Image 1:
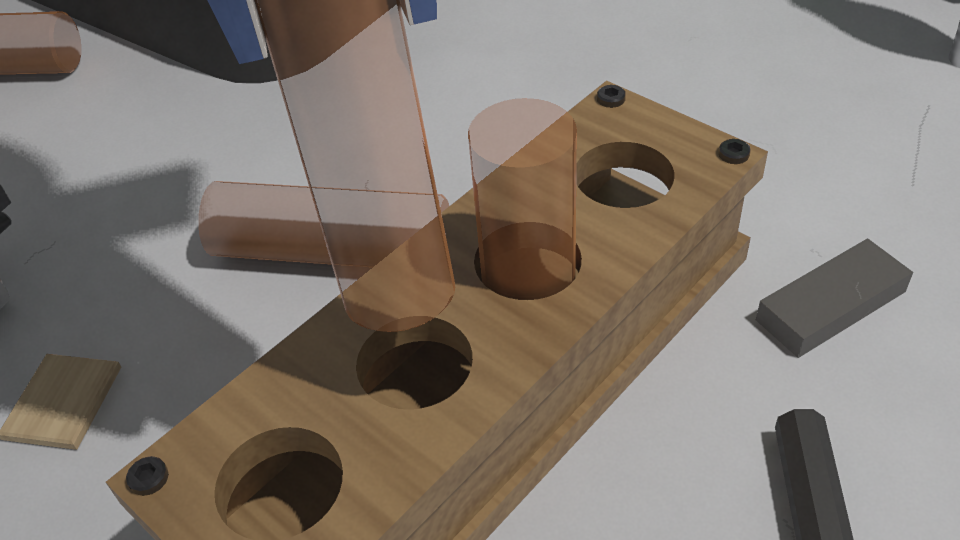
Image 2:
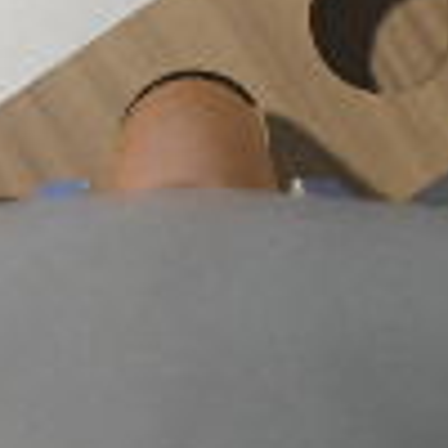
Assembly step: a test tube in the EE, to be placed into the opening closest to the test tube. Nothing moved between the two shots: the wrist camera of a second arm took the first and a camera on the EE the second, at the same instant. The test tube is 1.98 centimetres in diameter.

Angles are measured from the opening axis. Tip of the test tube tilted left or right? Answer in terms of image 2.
Left
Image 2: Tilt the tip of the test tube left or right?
Right
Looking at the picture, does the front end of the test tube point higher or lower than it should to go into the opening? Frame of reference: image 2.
higher
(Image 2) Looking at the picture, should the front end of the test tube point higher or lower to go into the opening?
lower
